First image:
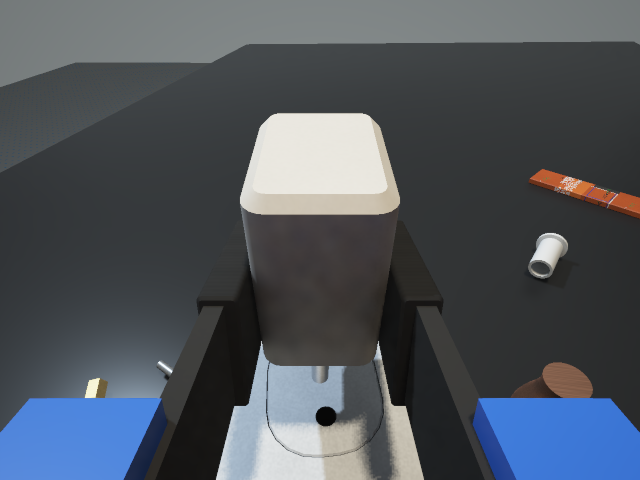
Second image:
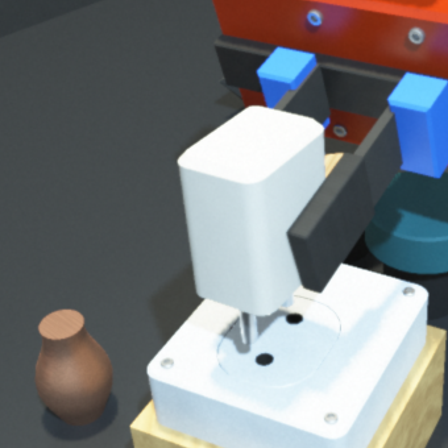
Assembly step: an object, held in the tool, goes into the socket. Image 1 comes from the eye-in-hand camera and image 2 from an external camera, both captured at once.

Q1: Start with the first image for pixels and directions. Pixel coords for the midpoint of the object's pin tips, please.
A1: [319, 345]

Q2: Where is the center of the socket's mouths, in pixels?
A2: [322, 384]

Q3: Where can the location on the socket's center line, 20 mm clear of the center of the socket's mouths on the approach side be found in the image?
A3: [319, 337]

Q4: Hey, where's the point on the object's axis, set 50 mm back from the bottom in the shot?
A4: [319, 191]

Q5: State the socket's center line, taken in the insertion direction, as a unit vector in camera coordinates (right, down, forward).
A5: [0.05, 0.80, 0.60]

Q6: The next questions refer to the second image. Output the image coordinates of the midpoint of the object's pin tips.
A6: [269, 321]

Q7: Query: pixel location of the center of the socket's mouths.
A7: [279, 338]

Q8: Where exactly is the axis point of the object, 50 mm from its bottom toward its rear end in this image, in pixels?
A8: [254, 168]

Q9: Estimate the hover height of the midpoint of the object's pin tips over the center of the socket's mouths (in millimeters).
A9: 10.7 mm

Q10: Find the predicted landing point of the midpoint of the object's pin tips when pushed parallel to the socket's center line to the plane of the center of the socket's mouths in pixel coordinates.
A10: [271, 349]

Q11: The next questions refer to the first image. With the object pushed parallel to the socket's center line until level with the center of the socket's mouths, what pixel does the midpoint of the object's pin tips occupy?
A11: [321, 368]

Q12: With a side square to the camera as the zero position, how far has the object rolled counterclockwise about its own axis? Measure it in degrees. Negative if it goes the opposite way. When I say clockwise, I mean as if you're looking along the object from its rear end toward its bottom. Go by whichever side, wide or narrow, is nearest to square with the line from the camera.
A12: 0

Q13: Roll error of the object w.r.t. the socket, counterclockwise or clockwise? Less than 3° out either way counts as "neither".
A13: clockwise

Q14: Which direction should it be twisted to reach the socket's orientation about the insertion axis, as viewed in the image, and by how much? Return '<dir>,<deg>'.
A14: counterclockwise,5

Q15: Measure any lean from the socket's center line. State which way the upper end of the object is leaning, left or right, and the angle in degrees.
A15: Right, 3 degrees

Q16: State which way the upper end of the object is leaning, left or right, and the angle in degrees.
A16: Right, 3 degrees

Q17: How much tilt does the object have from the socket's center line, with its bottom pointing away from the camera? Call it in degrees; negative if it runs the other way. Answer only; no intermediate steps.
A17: 3

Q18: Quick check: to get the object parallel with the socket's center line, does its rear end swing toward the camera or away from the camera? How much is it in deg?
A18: away, 3°

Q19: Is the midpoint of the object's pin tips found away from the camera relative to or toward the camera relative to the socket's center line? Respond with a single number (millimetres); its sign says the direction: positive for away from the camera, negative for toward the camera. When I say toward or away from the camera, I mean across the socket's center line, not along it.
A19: 5.0

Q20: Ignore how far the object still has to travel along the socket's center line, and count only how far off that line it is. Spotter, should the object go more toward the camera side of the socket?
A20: Yes
